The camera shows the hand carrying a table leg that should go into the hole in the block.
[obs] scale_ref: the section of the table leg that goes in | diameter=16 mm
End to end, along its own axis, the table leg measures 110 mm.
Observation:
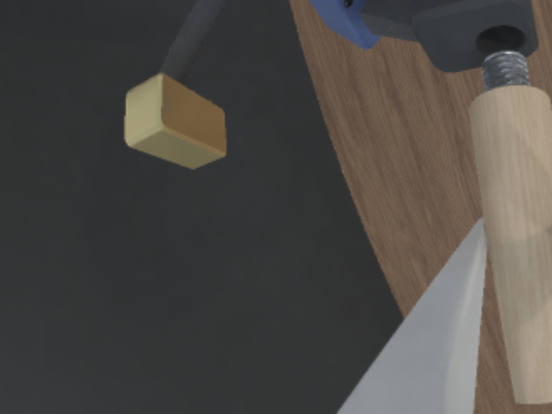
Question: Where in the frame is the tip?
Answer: [503, 62]

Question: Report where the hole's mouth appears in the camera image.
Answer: [500, 42]

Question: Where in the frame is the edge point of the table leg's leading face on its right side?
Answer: [524, 60]

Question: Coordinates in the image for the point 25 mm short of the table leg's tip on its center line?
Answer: [512, 125]

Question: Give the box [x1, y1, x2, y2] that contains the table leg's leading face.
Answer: [483, 50, 524, 74]

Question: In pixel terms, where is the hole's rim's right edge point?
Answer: [524, 38]

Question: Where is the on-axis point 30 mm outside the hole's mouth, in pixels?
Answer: [510, 116]

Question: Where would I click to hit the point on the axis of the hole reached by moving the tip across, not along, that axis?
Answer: [502, 54]

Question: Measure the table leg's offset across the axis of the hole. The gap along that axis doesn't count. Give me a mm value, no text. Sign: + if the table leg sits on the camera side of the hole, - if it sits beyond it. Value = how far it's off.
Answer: -4.9

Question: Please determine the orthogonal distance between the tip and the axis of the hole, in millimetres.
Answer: 4.9
